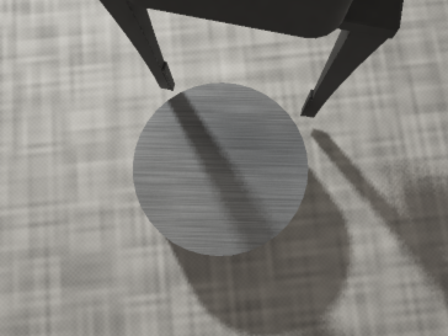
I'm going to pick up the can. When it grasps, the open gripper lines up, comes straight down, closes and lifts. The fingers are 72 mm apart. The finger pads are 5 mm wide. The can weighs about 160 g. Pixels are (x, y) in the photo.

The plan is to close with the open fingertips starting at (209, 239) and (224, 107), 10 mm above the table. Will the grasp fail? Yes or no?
Yes
